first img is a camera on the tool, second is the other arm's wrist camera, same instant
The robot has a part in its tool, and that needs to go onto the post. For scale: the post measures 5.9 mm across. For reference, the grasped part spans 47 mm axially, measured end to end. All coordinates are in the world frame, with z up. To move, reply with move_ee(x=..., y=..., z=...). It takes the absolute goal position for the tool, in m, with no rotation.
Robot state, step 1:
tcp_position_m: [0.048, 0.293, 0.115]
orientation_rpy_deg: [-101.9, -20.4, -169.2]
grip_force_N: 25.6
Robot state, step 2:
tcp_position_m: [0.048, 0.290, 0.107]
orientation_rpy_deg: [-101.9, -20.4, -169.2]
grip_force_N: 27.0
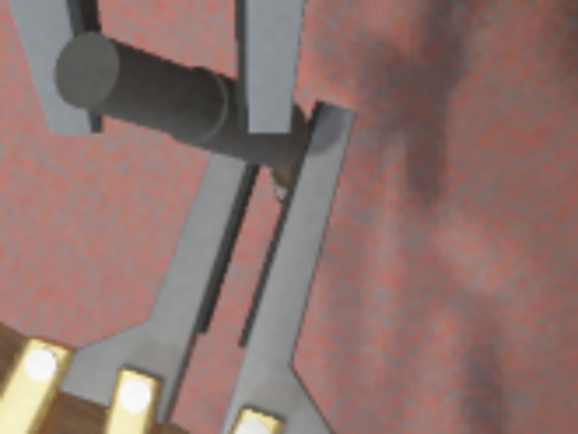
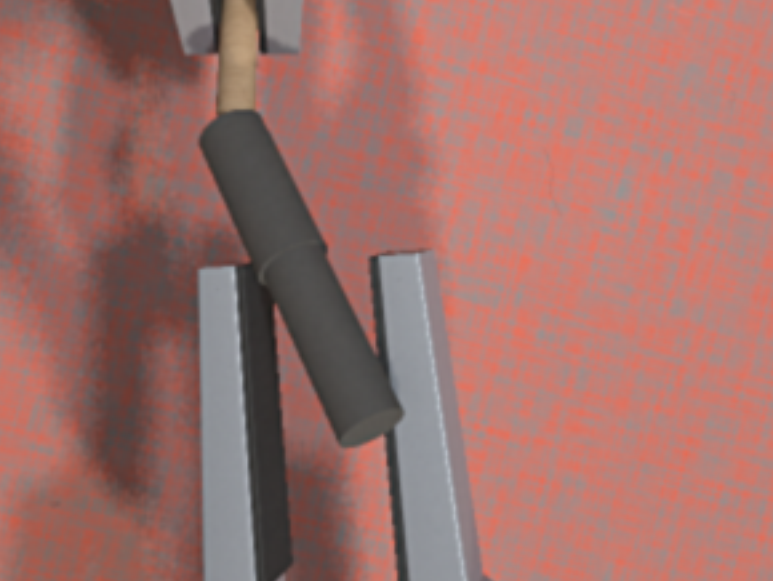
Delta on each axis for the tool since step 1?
[0.000, -0.003, -0.008]
